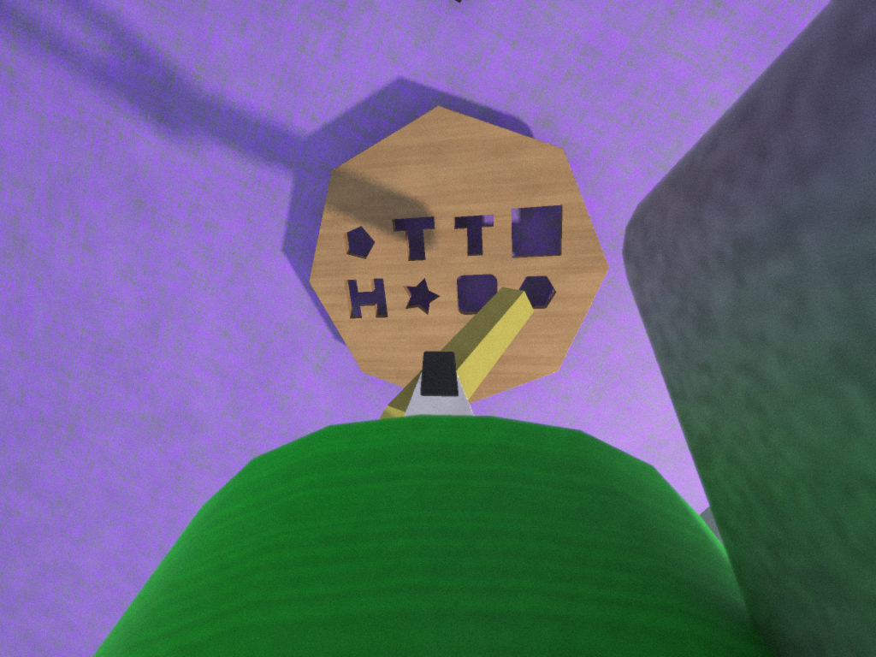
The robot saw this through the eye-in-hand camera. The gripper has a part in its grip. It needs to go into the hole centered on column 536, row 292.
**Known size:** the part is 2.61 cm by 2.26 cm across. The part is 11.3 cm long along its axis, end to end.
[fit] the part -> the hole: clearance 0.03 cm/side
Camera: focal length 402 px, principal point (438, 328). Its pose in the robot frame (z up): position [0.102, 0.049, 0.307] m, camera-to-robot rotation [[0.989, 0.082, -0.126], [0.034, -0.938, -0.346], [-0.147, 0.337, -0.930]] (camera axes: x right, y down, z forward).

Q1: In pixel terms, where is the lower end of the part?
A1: (512, 306)
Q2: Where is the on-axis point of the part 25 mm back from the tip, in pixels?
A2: (495, 326)
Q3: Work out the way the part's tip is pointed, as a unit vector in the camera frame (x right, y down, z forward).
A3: [0.49, -0.46, 0.74]
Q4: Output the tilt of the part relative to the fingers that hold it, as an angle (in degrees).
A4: 31.7
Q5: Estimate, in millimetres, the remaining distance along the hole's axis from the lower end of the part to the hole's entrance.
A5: Unclear at this size: roughly 30 to 59 mm. A closer look would help.
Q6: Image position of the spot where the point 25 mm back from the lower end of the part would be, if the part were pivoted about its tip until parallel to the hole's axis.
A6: (513, 320)
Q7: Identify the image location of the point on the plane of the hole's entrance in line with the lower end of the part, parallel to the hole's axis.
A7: (510, 287)
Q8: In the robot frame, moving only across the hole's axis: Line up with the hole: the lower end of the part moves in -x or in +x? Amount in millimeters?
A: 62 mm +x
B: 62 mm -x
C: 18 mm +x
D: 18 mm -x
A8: C
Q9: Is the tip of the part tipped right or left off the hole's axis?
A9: right
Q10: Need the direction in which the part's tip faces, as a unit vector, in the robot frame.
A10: [0.36, 0.20, -0.91]
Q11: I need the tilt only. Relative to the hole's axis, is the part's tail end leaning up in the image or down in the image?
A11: down
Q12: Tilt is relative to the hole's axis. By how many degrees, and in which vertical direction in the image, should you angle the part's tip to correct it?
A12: 10.6° down
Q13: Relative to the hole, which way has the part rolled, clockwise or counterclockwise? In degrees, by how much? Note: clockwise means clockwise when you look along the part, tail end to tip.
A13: 5.8° clockwise
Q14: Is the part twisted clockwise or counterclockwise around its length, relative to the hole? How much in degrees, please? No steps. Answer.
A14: 5.8° clockwise
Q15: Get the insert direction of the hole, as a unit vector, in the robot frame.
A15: [0.00, 0.00, -1.00]
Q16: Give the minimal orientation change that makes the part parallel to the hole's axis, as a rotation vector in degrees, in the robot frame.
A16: [-12, 21, 0]
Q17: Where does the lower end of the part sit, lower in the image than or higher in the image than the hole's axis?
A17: higher
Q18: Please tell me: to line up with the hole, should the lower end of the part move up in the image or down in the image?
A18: down
